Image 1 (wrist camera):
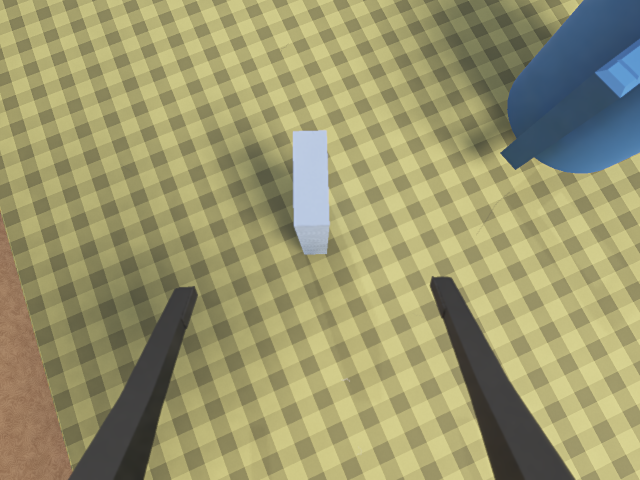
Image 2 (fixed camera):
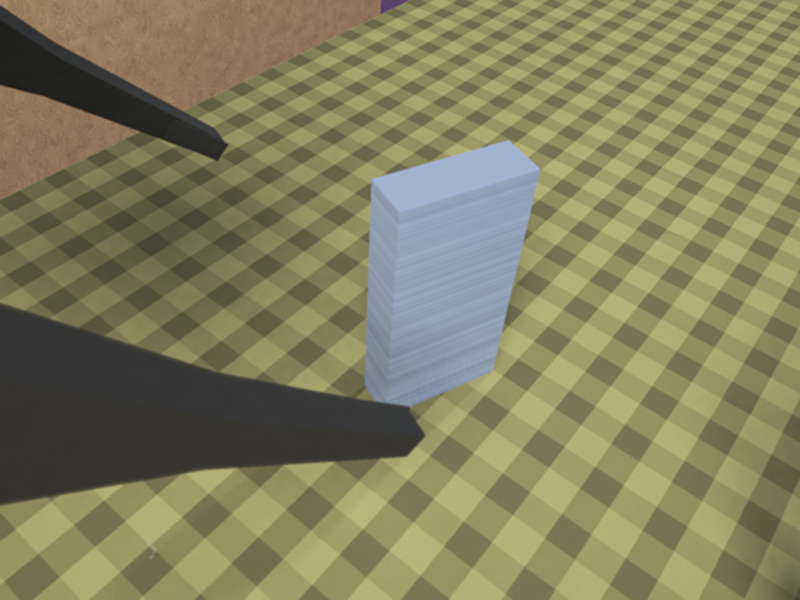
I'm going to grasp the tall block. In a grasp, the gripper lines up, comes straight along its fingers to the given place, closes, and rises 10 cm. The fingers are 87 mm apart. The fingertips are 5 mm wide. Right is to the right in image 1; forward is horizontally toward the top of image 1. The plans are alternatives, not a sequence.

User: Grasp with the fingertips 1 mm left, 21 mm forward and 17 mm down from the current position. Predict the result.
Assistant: It's held firmly, and lifts cleanly.

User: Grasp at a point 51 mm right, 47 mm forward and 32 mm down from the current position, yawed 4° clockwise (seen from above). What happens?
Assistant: A finger hits the tall block on the way in.

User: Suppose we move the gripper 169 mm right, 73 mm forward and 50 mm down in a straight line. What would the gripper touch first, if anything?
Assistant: The tall block
